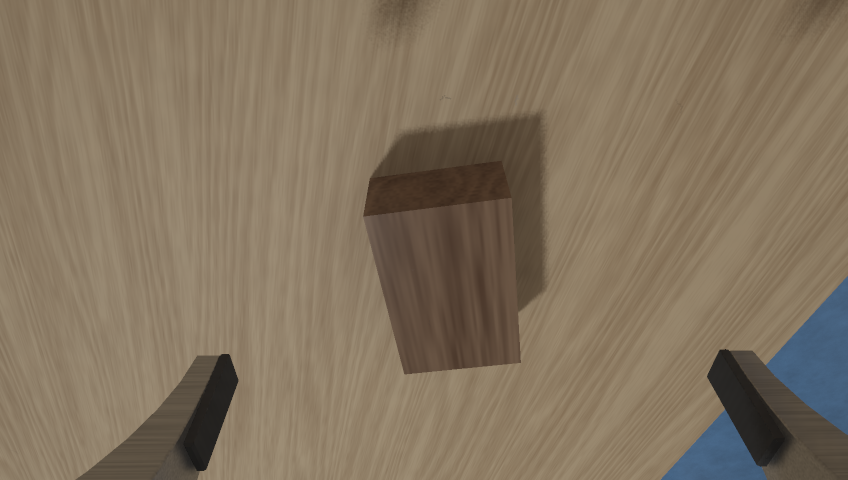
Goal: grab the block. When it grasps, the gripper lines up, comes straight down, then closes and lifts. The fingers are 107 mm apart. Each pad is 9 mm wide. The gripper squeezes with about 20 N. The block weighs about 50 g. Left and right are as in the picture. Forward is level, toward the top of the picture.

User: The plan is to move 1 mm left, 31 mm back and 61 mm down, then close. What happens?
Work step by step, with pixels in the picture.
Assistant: Open fingertips: (300, 289) and (600, 286)
Their height above the table: 18 mm
Way in: clear.
The fingers overlap it by 6 mm from their tips.
Width at the pads: 46 mm
Once gripped, the pads press on it about 10° from head-on.
Weight: about 50 g
Center of mass: (449, 275), 1 mm horizontally from the middle of where it's gripped
The pads can hold that.
Answer: It's held firmly, and lifts cleanly.
